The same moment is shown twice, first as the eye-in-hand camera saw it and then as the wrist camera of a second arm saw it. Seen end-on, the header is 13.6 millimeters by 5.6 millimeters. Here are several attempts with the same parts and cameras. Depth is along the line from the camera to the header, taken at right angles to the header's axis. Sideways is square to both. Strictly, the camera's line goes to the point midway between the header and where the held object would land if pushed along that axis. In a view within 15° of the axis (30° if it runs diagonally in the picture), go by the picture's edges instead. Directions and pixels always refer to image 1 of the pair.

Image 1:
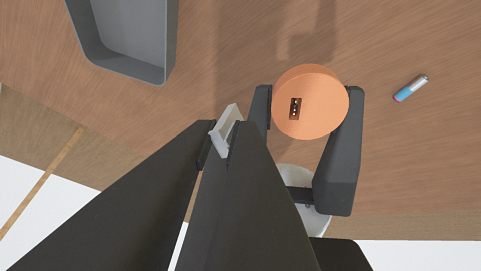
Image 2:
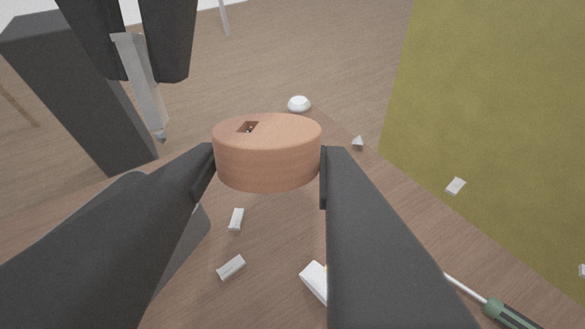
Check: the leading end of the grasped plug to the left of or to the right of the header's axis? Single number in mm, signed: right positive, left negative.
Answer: -32
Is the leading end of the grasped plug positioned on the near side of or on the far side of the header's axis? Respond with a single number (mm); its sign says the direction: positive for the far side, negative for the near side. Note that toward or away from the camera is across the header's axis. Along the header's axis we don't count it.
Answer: 5
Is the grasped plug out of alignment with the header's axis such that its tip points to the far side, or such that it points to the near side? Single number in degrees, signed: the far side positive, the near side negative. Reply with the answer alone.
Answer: -1
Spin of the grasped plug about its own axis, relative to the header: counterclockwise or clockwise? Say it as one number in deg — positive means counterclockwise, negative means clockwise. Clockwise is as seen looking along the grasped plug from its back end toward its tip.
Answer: 22
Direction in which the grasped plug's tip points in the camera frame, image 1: [0.24, -0.57, 0.78]

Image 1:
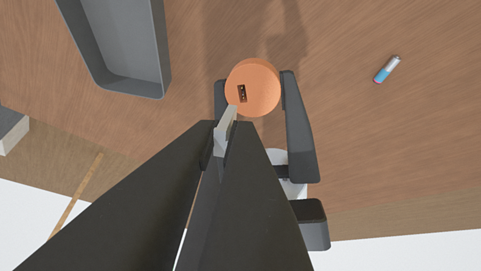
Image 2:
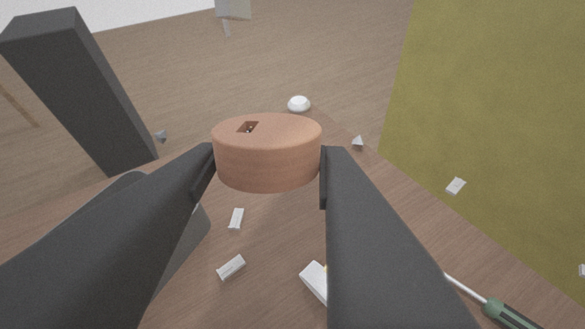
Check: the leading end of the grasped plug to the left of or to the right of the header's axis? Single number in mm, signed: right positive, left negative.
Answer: -2
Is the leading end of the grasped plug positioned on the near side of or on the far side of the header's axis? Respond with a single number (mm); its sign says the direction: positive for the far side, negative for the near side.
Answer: 0
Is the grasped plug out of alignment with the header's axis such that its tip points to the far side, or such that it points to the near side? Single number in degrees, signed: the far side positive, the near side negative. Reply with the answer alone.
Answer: 1
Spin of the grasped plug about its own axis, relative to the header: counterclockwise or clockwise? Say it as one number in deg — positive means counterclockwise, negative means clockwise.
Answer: -14
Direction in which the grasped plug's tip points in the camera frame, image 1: [0.17, -0.53, 0.83]

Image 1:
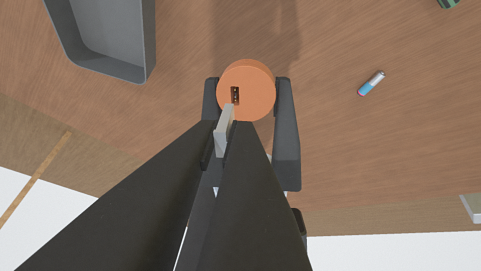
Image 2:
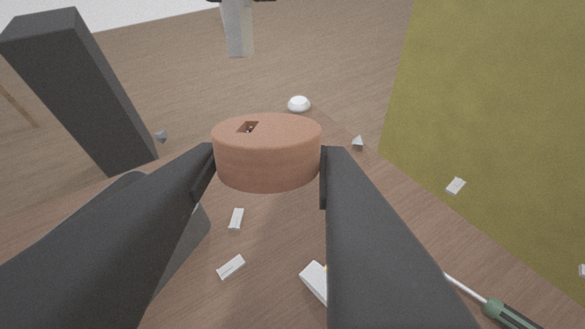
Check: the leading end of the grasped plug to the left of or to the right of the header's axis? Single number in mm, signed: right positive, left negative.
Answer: 0
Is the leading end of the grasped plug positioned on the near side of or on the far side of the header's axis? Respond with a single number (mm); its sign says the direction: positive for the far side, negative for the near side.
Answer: 0
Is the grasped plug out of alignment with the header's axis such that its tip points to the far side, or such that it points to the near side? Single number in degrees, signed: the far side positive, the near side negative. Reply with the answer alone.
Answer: 0
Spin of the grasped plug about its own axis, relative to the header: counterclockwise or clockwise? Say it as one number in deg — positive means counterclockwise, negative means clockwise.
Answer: 0
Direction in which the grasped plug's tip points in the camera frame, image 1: [0.11, -0.58, 0.81]

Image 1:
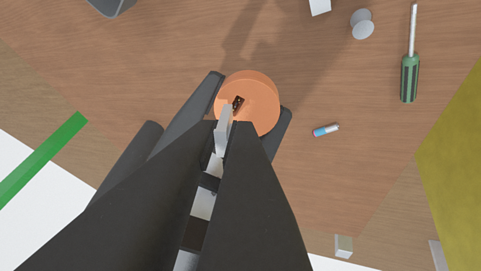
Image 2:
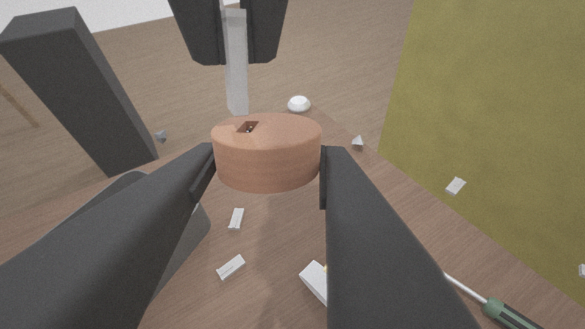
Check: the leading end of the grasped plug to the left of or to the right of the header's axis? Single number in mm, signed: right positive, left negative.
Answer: -3
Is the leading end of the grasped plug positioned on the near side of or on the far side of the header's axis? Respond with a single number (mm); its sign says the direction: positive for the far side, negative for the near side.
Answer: 3
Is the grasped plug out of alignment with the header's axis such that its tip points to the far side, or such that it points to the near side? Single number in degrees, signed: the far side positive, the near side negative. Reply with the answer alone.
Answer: 1
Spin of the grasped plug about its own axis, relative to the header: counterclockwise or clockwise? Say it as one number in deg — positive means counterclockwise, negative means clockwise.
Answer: 29
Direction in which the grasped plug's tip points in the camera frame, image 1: [0.07, -0.56, 0.82]

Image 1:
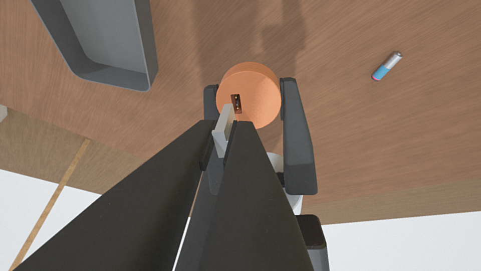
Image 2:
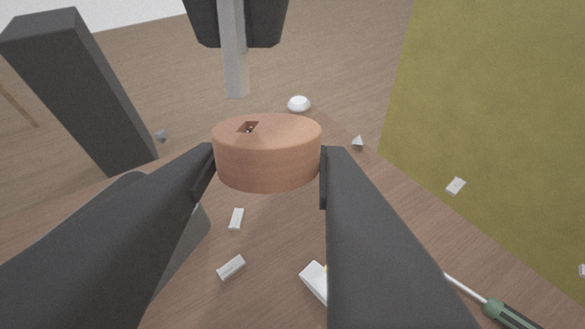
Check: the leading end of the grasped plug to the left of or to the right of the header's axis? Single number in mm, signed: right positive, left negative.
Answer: -2
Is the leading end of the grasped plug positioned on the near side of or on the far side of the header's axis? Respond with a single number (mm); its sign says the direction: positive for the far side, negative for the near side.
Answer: 1
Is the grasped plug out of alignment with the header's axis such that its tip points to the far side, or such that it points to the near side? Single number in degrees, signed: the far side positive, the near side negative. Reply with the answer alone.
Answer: 2
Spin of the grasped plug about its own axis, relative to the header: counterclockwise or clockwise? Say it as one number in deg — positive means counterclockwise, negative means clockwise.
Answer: 2
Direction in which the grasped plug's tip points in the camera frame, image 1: [0.11, -0.57, 0.81]

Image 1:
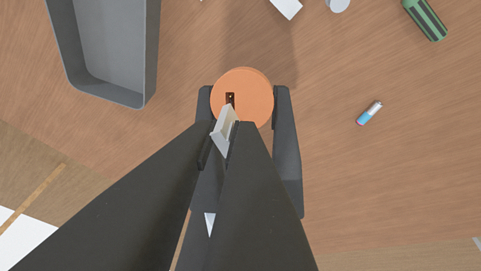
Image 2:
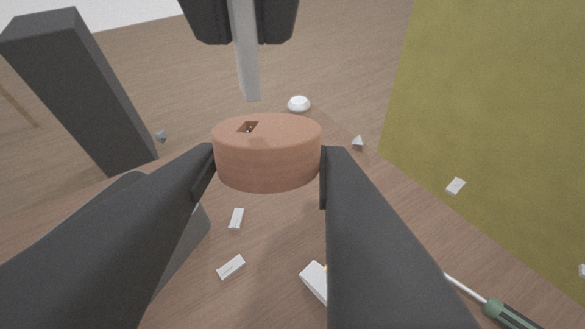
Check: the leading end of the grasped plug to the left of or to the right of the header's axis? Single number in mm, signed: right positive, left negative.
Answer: 4
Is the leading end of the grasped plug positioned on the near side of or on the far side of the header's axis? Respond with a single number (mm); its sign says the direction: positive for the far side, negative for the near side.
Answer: 1
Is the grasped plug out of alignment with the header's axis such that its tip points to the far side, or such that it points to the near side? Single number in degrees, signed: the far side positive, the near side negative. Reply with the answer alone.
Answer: -9
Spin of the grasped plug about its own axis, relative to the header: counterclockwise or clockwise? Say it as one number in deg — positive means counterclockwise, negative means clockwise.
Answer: 25
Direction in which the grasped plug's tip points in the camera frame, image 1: [0.11, -0.57, 0.81]
